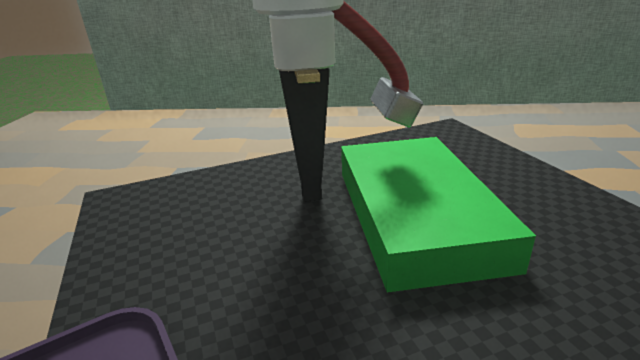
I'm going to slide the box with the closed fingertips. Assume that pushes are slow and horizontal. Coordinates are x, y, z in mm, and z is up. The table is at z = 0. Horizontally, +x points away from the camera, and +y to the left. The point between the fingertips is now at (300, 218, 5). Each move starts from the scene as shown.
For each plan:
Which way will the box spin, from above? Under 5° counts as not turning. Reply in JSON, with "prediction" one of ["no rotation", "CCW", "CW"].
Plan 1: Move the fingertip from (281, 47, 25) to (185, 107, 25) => {"prediction": "CW"}
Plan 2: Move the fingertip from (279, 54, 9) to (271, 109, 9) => {"prediction": "no rotation"}
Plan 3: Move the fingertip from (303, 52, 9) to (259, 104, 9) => {"prediction": "CW"}
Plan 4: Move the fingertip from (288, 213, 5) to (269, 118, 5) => {"prediction": "no rotation"}
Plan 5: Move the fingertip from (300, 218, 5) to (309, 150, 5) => {"prediction": "CW"}
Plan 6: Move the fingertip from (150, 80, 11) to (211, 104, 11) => {"prediction": "no rotation"}
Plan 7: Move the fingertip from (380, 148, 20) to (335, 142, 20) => {"prediction": "no rotation"}
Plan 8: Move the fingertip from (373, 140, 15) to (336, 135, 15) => {"prediction": "no rotation"}
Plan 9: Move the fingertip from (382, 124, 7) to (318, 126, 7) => {"prediction": "no rotation"}
